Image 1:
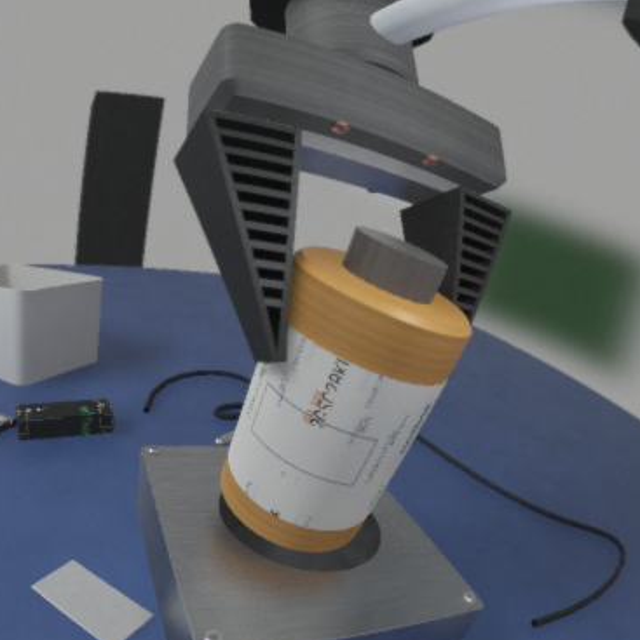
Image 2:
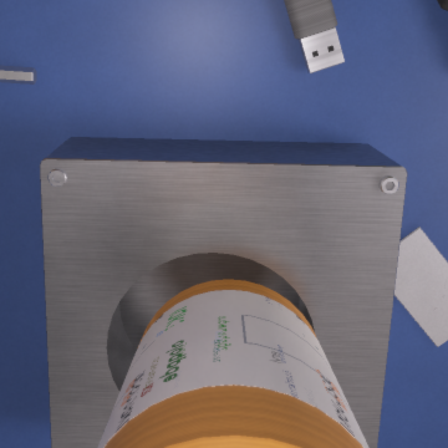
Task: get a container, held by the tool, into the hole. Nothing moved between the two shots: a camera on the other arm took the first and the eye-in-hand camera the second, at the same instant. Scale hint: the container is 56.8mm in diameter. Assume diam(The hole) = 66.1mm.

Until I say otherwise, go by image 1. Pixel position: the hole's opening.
(301, 514)
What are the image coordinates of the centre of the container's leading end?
(291, 497)
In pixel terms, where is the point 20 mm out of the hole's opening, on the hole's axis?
(314, 471)
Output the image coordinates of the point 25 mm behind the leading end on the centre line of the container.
(314, 448)
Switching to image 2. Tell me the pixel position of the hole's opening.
(211, 350)
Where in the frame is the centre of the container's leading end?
(229, 370)
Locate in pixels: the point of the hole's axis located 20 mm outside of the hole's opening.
(212, 391)
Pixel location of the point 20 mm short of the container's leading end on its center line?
(230, 402)
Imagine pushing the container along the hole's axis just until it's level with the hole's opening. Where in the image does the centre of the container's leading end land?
(228, 357)
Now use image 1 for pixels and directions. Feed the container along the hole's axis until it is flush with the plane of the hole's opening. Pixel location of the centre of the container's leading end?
(287, 511)
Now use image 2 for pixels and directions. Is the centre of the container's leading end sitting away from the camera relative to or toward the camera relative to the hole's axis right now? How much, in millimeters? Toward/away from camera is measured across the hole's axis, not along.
2.7 mm away
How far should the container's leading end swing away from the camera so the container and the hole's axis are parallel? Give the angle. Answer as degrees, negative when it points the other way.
-11.1
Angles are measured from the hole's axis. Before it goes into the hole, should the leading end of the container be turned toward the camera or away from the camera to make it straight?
toward
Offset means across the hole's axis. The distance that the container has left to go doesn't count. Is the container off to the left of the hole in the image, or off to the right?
It's off to the right.
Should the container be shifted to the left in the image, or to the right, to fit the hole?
It should be shifted to the left.
